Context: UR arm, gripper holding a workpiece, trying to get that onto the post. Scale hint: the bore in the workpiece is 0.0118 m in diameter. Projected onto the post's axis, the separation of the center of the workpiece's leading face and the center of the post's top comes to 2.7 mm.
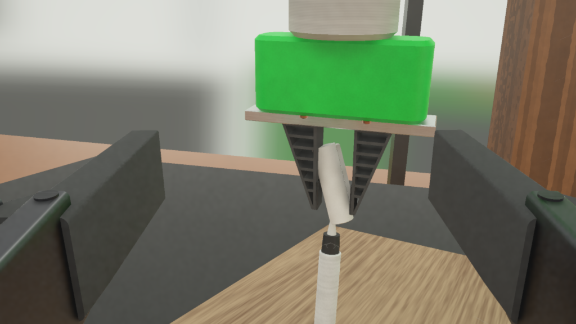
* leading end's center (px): (342, 220)
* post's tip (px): (332, 222)
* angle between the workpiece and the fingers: 20 deg
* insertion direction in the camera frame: [-0.05, 0.98, 0.19]
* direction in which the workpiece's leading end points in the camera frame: [0.25, 0.96, 0.11]
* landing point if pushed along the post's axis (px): (341, 224)
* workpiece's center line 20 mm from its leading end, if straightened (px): (344, 187)
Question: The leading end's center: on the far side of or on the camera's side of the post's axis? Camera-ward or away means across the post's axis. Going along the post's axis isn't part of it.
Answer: camera's side
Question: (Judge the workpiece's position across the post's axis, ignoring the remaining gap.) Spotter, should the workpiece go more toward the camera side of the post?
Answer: No
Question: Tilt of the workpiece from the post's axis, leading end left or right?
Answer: right
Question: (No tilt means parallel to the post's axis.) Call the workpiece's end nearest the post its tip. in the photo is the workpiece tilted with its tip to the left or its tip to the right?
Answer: right
